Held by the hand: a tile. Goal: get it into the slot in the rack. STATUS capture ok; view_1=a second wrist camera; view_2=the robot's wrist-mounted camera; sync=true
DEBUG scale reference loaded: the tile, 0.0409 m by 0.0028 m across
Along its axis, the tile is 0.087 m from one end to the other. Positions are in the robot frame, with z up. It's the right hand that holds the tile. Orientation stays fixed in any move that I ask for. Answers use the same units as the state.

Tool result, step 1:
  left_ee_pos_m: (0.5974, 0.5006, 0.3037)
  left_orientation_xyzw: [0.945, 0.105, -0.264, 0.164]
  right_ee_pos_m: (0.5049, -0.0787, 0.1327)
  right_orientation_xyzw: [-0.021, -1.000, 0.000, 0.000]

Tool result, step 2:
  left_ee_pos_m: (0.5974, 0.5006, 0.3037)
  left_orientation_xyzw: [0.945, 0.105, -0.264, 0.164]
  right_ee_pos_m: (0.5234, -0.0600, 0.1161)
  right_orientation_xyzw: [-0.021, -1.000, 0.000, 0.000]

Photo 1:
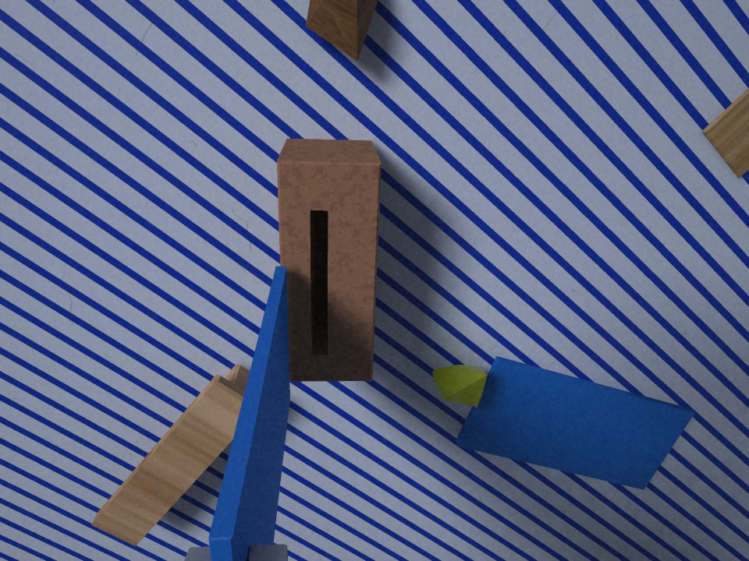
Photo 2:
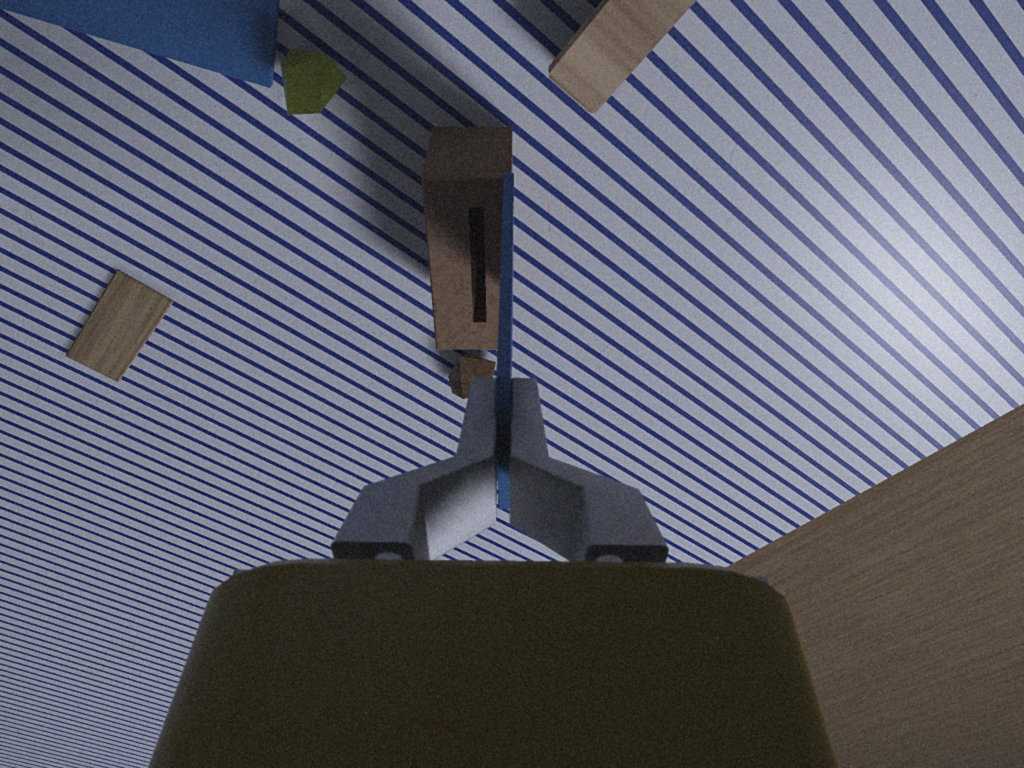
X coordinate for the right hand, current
0.5234 m

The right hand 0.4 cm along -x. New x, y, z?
(0.5194, -0.0600, 0.1161)

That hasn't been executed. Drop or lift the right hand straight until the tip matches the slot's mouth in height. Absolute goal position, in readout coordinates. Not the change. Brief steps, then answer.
Now at (0.5234, -0.0600, 0.1161)
Move by (0.0000, 0.0000, -0.0027)
x: 0.5234 + 0.0000 = 0.5234
y: -0.0600 + 0.0000 = -0.0600
z: 0.1161 - 0.0027 = 0.1134
Answer: (0.5234, -0.0600, 0.1134)
